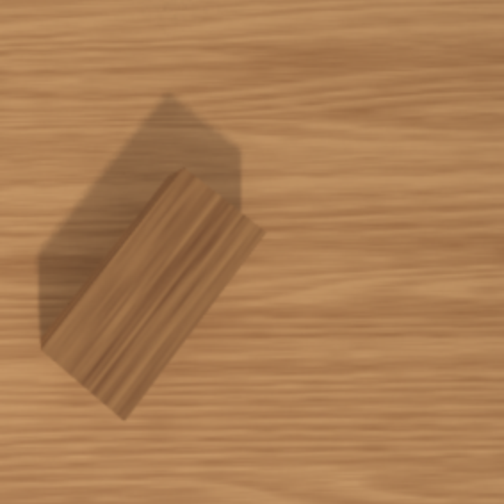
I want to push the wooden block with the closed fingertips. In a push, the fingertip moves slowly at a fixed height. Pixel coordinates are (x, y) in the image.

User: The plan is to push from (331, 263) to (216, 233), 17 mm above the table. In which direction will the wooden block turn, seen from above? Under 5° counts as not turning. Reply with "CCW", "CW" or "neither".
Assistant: CCW
